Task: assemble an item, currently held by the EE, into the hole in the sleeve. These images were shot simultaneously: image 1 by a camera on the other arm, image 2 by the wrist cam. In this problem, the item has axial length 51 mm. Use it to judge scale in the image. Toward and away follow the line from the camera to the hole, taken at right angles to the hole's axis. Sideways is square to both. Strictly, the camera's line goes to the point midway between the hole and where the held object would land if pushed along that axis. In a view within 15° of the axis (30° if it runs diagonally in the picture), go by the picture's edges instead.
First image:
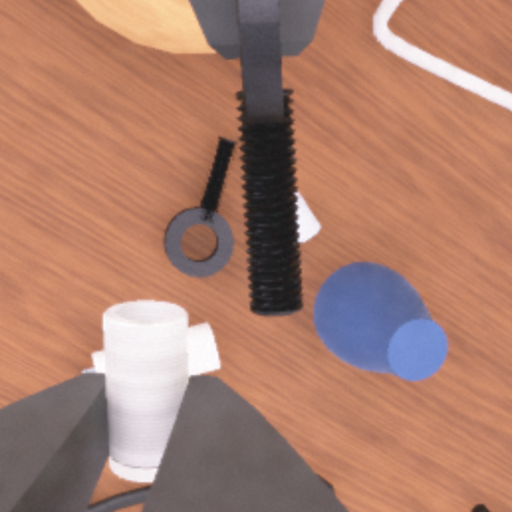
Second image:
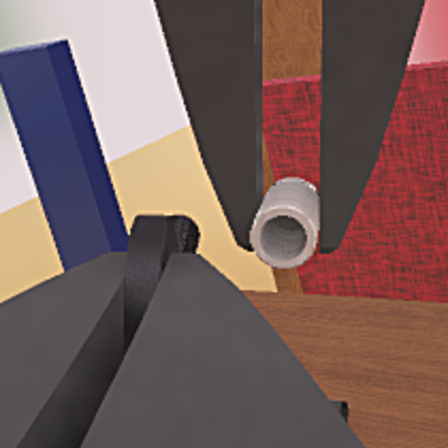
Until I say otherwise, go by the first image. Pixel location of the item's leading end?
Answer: (276, 308)
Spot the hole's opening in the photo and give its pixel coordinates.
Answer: (145, 312)
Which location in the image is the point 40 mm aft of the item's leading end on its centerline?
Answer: (259, 7)
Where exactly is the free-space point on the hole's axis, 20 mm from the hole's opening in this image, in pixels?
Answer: (142, 170)
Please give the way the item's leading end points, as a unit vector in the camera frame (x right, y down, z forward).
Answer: [0.04, 0.92, 0.39]
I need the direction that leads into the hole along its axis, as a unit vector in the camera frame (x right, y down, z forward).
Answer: [-0.04, 0.92, 0.38]
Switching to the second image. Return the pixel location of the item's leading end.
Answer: (179, 234)
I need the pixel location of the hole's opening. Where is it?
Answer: (283, 238)
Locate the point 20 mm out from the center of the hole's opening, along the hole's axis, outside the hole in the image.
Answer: (273, 271)
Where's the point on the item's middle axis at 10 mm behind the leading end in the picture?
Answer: (173, 249)
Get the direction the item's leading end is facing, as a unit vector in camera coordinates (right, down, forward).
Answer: [-0.02, -0.30, 0.95]
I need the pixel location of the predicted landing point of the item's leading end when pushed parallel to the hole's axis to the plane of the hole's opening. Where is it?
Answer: (180, 232)
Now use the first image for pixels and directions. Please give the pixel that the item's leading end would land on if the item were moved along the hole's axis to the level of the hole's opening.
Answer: (276, 317)
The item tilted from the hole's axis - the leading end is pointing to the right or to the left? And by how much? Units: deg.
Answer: Right, 5°
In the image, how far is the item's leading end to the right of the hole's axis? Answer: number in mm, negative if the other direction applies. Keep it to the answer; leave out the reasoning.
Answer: 19
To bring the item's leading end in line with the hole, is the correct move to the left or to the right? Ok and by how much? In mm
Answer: Left, 19 mm
